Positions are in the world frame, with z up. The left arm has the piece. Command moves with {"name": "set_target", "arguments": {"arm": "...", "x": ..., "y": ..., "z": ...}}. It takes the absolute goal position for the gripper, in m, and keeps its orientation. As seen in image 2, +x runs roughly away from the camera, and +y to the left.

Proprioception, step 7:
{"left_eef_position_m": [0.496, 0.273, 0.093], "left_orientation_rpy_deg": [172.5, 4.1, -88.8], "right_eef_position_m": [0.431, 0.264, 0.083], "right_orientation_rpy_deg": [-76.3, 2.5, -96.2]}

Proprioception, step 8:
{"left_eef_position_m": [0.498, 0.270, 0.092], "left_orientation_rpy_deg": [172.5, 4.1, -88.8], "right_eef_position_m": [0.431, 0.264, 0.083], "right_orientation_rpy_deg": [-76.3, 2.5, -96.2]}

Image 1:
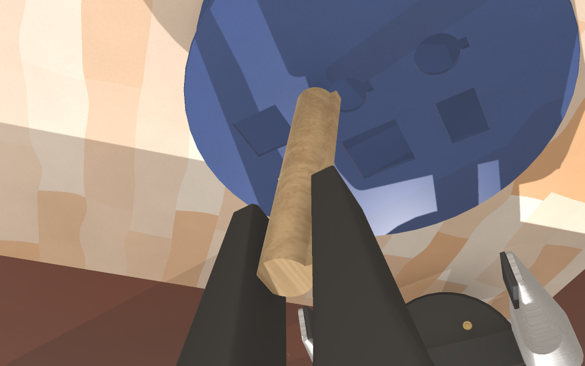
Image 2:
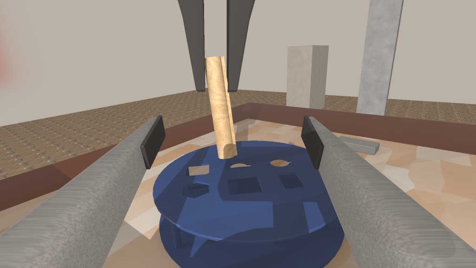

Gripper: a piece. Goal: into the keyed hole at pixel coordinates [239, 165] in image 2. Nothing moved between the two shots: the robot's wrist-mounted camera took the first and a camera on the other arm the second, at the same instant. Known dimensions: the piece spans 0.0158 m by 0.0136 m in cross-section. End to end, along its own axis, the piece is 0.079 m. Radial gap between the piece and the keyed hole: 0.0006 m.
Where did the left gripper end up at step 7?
[0.496, 0.273, 0.093]
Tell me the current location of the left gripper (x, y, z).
[0.498, 0.270, 0.092]
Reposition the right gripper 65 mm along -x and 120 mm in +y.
{"name": "set_target", "arguments": {"arm": "right", "x": 0.366, "y": 0.384, "z": 0.083}}
